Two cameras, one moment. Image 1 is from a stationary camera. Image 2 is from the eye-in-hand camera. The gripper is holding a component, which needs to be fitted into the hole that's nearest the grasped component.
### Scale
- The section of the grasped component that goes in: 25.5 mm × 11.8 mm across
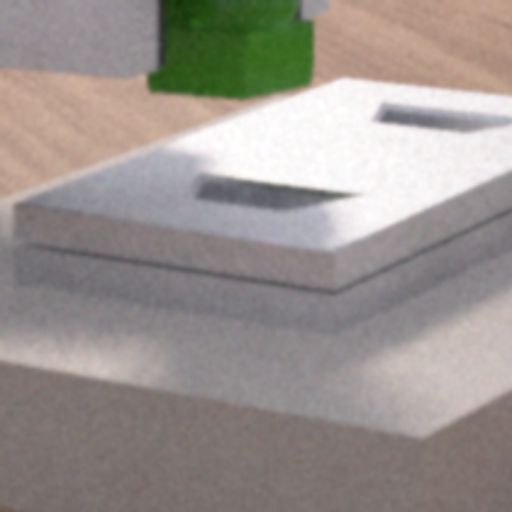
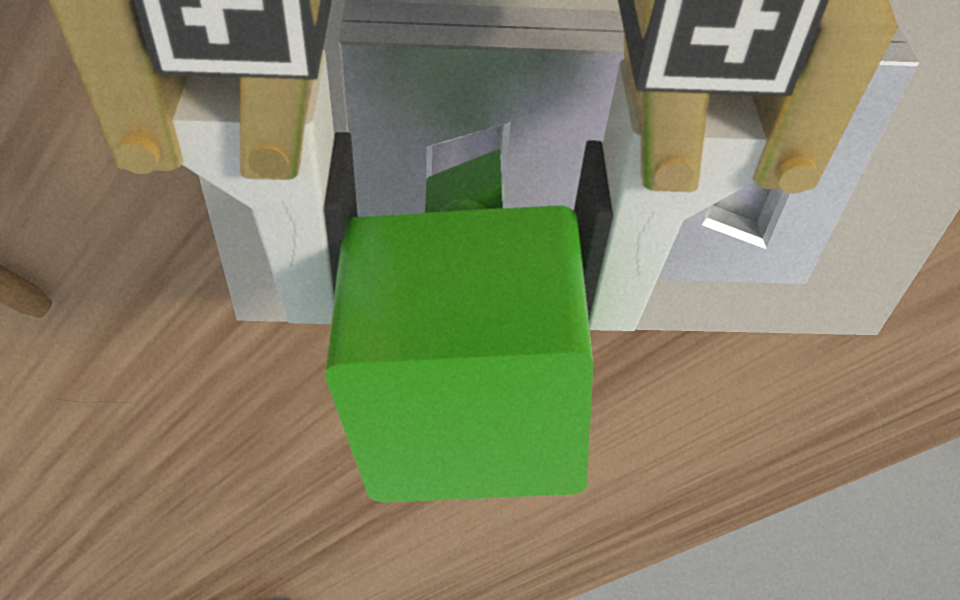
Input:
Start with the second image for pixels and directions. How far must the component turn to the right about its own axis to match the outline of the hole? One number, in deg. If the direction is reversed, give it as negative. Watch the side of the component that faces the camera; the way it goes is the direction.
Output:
7
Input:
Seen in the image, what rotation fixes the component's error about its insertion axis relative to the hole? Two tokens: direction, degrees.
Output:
clockwise 7
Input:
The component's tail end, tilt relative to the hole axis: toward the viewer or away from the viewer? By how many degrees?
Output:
0 deg
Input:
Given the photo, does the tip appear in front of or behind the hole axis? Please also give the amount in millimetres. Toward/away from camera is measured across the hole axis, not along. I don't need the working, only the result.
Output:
In front, 7.7 mm
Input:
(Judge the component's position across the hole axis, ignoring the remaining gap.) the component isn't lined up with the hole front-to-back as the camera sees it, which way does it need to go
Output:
back, away from the camera
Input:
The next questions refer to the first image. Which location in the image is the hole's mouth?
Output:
(258, 193)
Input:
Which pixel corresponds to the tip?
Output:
(214, 88)
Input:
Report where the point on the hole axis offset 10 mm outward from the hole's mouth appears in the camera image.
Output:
(259, 123)
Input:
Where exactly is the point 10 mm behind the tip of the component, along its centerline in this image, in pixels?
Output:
(214, 17)
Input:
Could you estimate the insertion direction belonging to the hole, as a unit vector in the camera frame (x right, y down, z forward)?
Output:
[0.05, 0.89, 0.45]
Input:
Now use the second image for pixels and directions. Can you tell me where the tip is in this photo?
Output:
(468, 208)
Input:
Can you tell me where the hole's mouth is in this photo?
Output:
(465, 184)
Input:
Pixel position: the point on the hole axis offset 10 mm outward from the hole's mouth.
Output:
(465, 223)
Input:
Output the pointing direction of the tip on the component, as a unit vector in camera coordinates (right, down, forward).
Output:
[-0.01, -0.77, 0.64]
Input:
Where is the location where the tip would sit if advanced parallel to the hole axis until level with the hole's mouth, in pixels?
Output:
(468, 151)
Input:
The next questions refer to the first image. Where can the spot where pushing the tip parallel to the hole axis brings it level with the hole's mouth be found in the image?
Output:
(213, 187)
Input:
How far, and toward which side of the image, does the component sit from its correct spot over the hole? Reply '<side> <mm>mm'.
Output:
left 6.4mm
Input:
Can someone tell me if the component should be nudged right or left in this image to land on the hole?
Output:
It should be nudged right.
